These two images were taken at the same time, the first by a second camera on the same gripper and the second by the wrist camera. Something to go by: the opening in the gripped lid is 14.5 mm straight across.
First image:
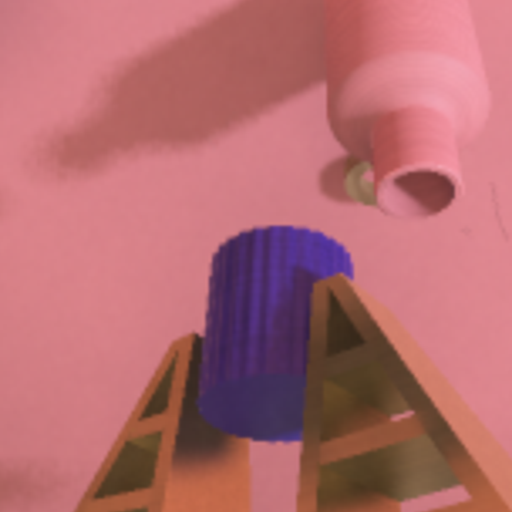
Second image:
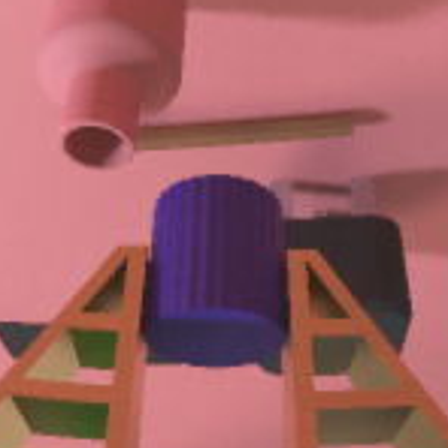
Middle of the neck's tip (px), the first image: (419, 194)
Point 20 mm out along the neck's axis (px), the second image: (77, 253)
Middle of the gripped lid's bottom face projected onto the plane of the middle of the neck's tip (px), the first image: (283, 227)
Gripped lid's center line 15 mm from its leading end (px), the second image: (216, 295)
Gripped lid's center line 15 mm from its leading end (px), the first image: (279, 360)
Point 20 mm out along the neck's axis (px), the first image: (432, 313)
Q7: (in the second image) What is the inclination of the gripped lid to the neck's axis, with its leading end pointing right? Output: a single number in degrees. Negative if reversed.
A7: 0.0
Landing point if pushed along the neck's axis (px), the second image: (219, 174)
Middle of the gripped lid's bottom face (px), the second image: (218, 212)
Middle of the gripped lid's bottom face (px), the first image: (282, 269)
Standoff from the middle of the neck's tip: 7.6 mm
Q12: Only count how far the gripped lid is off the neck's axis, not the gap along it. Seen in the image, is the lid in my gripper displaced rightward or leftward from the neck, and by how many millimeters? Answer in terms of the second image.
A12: Rightward, 20.2 mm
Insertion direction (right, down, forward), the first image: [0.04, -0.64, 0.77]
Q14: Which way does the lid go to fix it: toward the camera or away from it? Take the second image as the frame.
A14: Toward the camera, 4.0 mm.
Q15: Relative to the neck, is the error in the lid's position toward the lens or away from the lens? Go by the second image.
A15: Away from the lens
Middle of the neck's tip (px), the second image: (95, 147)
